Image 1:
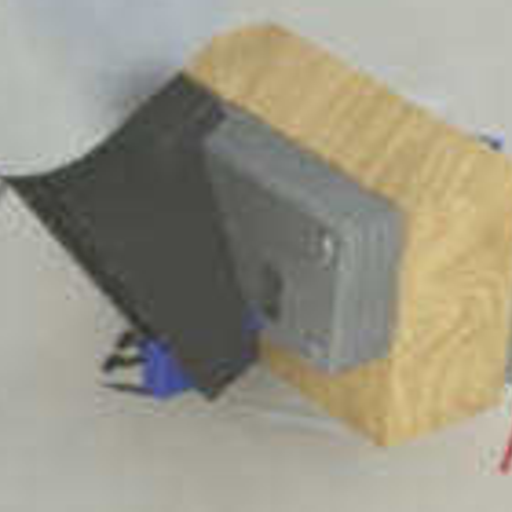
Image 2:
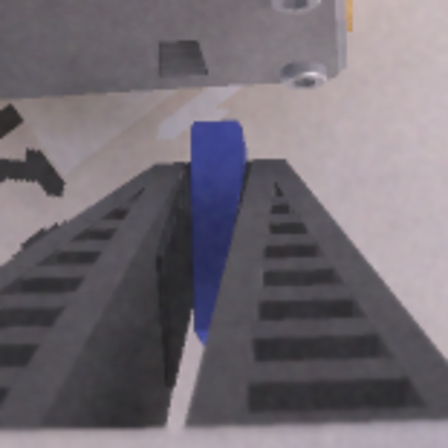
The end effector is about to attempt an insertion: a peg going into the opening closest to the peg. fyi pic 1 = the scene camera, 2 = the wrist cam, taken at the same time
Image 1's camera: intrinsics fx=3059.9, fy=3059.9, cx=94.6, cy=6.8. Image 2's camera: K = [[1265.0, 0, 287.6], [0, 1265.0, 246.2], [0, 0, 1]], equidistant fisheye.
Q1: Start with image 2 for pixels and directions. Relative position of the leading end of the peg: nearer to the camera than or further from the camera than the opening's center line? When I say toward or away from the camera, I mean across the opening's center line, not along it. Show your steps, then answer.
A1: Image 2: tip at x=219, y=133, opening at x=177, y=59
Image 1: tip at x=252, y=335, opening at x=270, y=292
Let g be the gap along the axis, d the offset away from image 2's camera, and s the offset to the right in image 2
s ≈ 5.0 mm
In image 2 it looks 9.2 mm out along the axis: 0.93 g + 0.37 d - 0.01 s = 9.2
In image 1 it looks 7.1 mm across the axis (down is positive): 0.71 d + 0.7 s = 7.1
Solving: g = 7.9 mm, d = 5.1 mm
Answer: Further
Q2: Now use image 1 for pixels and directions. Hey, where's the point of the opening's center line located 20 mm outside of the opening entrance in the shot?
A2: x=194, y=318
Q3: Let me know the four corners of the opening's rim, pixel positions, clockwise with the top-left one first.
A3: x=262, y=261, x=282, y=274, x=277, y=323, x=258, y=309
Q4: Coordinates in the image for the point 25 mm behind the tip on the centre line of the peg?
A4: x=156, y=369
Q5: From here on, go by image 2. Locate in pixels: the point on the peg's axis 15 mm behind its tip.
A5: x=222, y=251
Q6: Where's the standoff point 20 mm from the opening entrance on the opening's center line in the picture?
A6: x=179, y=218
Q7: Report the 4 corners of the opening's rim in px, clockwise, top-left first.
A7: x=144, y=43, x=197, y=39, x=208, y=74, x=159, y=77
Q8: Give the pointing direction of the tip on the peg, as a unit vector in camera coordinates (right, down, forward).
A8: [-0.03, -0.97, 0.23]
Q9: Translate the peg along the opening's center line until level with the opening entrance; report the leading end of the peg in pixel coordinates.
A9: x=218, y=73
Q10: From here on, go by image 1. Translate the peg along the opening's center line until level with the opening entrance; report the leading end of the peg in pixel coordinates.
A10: x=281, y=325
